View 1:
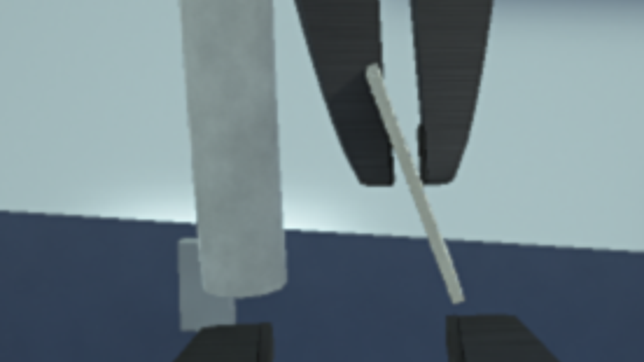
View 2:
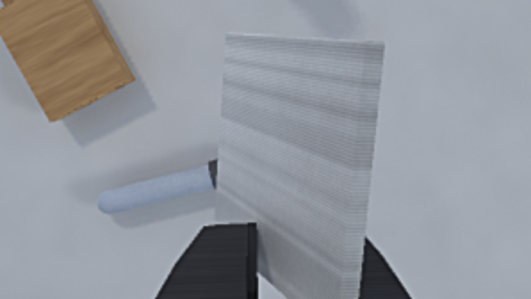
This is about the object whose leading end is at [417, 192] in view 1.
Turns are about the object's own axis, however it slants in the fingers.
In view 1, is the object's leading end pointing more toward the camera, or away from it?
toward

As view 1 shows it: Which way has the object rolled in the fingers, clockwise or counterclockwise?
counterclockwise
